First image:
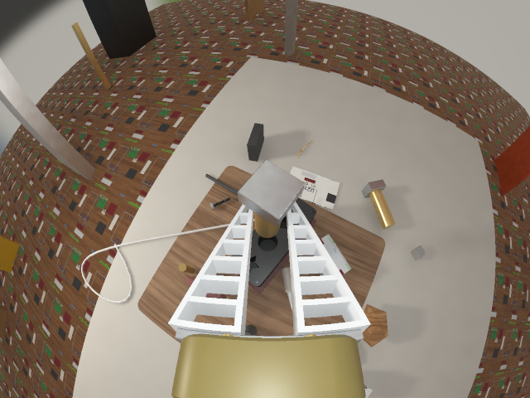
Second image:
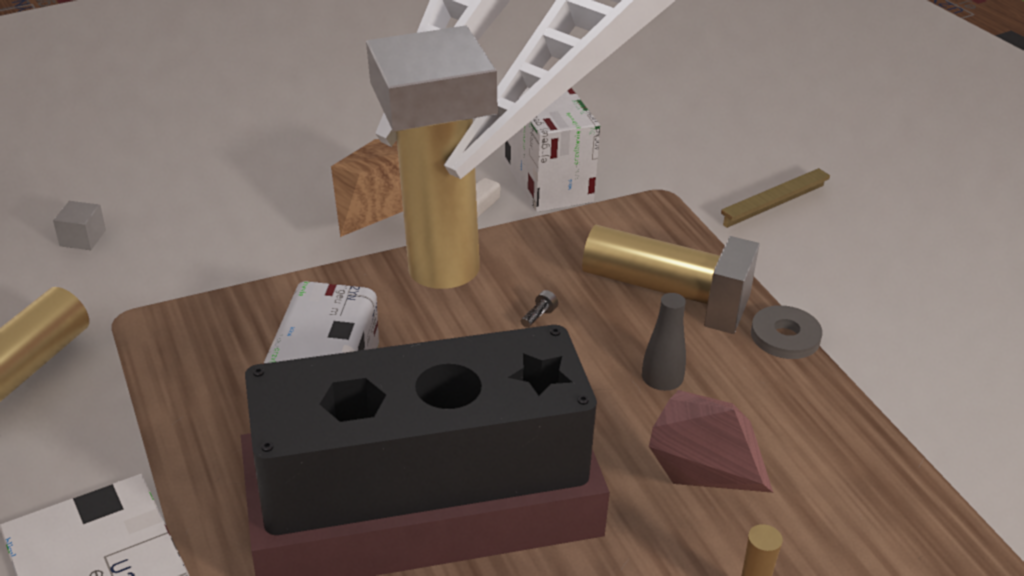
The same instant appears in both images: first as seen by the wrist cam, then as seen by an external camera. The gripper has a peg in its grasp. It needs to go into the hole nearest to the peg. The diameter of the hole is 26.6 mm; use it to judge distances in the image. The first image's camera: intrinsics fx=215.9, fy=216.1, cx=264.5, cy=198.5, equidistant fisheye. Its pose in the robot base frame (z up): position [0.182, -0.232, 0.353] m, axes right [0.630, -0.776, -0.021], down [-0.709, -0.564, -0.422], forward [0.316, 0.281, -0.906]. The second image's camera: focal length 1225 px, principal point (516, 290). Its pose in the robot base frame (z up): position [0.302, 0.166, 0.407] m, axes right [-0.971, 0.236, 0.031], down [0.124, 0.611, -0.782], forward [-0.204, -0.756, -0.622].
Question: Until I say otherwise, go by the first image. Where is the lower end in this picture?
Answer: (267, 226)
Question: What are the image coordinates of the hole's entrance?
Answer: (267, 241)
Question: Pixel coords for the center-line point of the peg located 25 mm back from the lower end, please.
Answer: (268, 217)
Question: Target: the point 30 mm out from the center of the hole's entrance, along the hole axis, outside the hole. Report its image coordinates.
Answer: (267, 235)
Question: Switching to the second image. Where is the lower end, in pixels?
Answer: (444, 267)
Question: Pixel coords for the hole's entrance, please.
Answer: (448, 385)
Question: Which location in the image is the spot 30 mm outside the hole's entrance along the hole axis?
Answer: (448, 328)
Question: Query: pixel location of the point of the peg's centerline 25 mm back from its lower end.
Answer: (440, 210)
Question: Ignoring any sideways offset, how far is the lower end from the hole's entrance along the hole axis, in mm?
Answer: 61.2 mm
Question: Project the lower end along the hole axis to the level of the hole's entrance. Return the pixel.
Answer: (445, 389)
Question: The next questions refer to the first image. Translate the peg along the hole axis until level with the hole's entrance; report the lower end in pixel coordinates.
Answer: (267, 240)
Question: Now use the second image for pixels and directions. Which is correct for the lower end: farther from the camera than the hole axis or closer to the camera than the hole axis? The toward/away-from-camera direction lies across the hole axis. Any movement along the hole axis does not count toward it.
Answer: Closer
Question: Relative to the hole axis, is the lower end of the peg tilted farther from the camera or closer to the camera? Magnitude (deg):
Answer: 1.3° closer
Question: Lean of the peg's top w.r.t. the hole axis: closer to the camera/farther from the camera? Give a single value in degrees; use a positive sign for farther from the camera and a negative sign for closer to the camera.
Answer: 1.3
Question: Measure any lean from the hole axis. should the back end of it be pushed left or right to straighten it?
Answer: right
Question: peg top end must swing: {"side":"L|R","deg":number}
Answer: {"side":"R","deg":2.8}
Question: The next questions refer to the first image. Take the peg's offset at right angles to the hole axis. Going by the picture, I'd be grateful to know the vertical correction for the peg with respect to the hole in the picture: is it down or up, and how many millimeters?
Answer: Down, 2.3 mm
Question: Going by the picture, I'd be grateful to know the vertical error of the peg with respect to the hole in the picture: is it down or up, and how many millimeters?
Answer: Up, 2.3 mm
